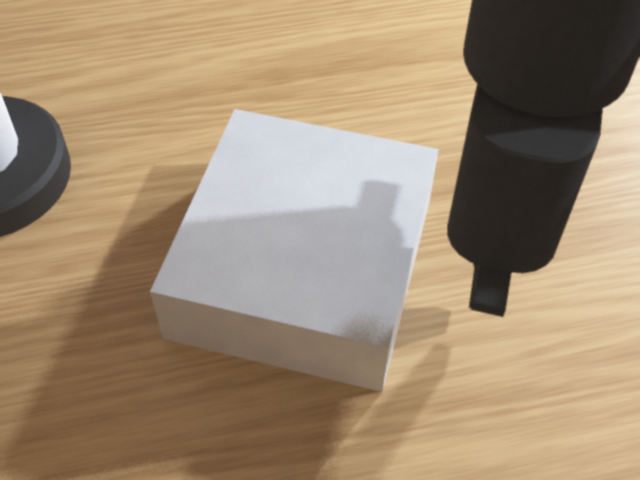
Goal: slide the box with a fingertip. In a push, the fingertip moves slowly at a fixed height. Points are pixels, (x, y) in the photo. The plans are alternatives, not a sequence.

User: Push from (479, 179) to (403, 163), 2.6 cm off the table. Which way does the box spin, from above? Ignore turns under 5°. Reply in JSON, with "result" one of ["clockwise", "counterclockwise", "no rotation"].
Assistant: {"result": "counterclockwise"}

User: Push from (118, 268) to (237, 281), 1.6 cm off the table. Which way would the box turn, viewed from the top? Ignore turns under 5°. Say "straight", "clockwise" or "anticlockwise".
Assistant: anticlockwise

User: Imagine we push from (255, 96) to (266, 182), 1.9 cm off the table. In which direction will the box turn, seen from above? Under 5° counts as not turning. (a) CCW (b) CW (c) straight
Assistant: a

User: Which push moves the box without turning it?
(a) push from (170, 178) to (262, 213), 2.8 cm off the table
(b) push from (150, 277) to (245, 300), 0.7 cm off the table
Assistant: (a)

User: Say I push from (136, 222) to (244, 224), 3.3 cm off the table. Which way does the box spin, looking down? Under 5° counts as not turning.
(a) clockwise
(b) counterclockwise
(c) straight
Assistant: c

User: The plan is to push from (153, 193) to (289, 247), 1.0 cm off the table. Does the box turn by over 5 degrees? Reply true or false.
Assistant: false

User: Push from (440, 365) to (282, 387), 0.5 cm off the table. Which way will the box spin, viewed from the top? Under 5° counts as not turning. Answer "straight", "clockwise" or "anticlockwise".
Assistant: clockwise

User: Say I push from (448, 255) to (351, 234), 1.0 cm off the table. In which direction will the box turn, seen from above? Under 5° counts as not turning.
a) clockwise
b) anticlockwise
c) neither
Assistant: b

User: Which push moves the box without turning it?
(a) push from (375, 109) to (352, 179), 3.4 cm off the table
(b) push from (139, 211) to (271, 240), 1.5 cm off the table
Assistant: (b)

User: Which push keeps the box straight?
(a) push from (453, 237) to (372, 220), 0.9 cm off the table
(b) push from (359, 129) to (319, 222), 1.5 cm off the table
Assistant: (b)
